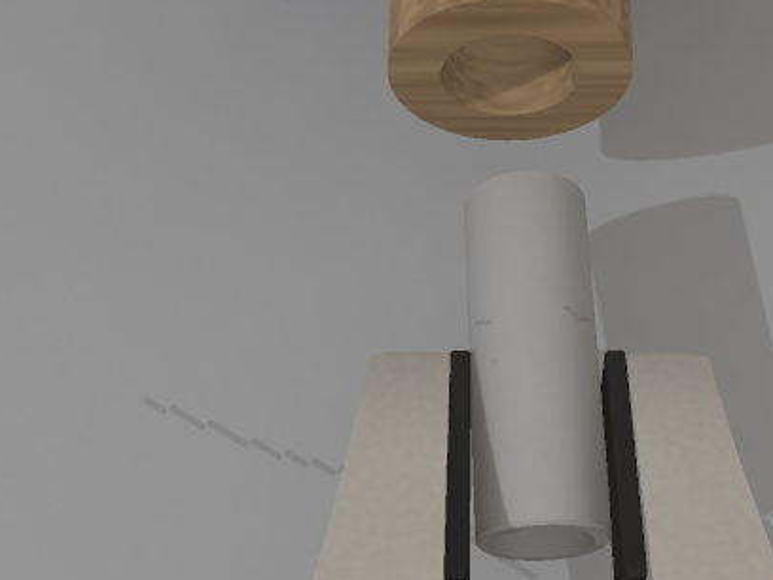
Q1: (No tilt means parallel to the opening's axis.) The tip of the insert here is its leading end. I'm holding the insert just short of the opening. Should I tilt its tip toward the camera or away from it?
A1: Toward the camera.
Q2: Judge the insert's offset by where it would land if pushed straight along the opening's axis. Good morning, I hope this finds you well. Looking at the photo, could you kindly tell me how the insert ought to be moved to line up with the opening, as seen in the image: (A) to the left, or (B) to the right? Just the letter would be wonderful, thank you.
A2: A
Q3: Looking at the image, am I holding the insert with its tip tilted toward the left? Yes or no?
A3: Yes
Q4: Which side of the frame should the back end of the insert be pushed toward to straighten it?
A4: Left
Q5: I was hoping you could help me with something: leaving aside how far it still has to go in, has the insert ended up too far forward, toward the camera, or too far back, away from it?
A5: back
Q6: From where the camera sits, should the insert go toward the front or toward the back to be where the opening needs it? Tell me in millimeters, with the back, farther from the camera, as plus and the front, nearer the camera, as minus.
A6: -9.1 mm
